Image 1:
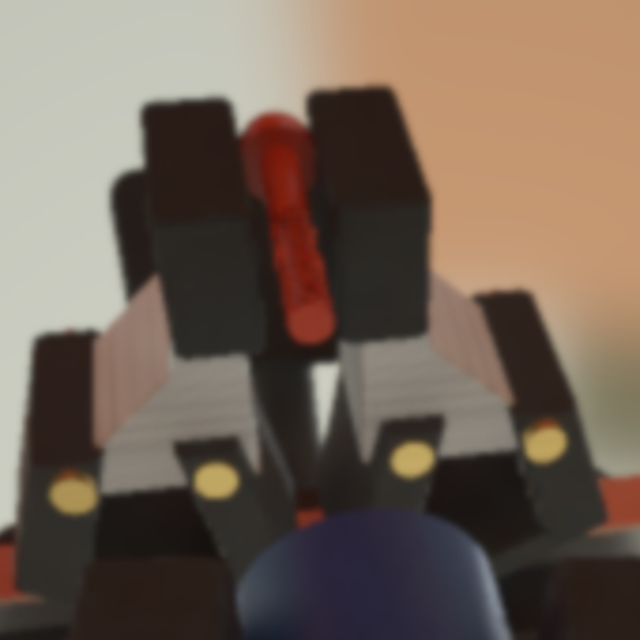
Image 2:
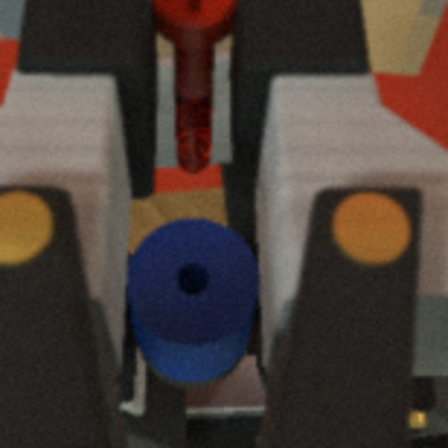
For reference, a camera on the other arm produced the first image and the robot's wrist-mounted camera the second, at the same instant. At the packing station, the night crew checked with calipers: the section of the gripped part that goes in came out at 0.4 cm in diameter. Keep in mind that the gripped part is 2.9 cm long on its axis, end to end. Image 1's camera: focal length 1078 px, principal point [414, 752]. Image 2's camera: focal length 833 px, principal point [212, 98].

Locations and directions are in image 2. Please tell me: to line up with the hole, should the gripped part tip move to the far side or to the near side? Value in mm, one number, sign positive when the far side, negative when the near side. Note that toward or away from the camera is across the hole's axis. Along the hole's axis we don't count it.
-3.0
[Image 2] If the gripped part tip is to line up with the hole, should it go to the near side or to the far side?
Near side
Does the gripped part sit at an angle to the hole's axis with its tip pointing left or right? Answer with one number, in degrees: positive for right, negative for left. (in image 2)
0
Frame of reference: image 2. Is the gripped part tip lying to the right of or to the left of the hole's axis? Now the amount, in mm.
0.0 mm
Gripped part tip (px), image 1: [311, 323]
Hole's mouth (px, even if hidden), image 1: [365, 607]
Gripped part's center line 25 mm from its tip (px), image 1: [280, 171]
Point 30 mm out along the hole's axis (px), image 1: [313, 353]
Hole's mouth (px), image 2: [192, 279]
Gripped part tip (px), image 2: [193, 159]
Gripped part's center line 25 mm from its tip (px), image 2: [194, 21]
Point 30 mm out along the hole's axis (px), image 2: [193, 182]
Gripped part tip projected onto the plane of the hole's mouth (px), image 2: [193, 258]
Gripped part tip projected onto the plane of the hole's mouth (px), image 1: [363, 577]
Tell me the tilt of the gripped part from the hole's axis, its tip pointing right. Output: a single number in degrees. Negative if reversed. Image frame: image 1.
0
